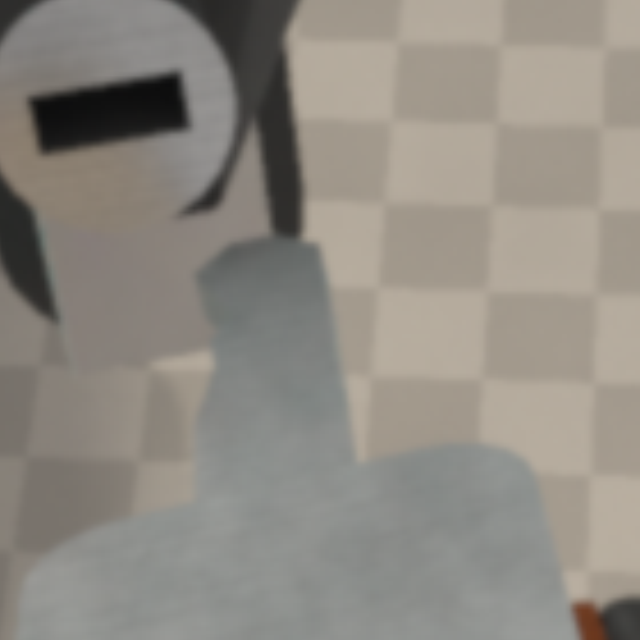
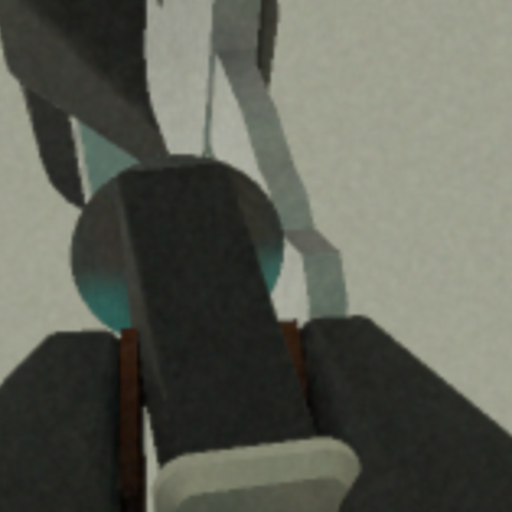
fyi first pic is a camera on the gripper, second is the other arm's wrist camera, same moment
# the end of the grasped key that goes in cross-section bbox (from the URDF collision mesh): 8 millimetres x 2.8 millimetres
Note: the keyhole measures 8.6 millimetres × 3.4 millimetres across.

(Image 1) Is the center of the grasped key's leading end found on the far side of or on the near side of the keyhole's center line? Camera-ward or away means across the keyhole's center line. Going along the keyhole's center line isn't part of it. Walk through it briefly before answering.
Image 1: leading end at (256, 261), keyhole at (110, 113)
Image 2: leading end at (326, 320), keyhole at (178, 254)
Let g be the gap along the axis, d the offset away from image 1's camera, and s the offset to the right in image 1
s ≈ 5.7 mm
In image 1 it looks 9.6 mm out along the axis: 0.4 g + 0.92 d - 0.05 s = 9.6
In image 2 it looks -6.7 mm out along the axis: 0.5 g - 0.22 d - 0.84 s = -6.7
Solving: g = 0.8 mm, d = 10.4 mm
So: Far side

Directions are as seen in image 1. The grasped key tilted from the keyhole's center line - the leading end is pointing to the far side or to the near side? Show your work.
If it were straight, the grasped key would be seen about 27° from end-on
It's seen about 23° from end-on
Its tail end leans 27 - 23 = 4° to the near side, so its leading end points to the far side
So: Far side

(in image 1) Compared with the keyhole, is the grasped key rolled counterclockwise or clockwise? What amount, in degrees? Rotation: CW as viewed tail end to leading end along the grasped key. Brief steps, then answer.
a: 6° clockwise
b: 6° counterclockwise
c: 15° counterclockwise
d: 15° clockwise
Across its leading end, its midline runs from (236, 266) to (275, 256)
Matched to the keyhole, that would run from (235, 264) to (276, 258)
So it's rolled about 6° counterclockwise
So: b
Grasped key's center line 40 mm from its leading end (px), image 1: (291, 622)
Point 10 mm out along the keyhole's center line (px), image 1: (129, 191)
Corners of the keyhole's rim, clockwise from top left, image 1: (26, 96), (181, 69), (191, 129), (39, 156)
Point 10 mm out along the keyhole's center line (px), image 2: (160, 183)
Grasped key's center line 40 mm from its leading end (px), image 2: (204, 38)
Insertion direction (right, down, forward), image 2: [0.21, 0.63, -0.75]
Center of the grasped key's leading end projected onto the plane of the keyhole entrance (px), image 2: (328, 326)
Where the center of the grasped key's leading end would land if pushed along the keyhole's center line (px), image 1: (254, 255)
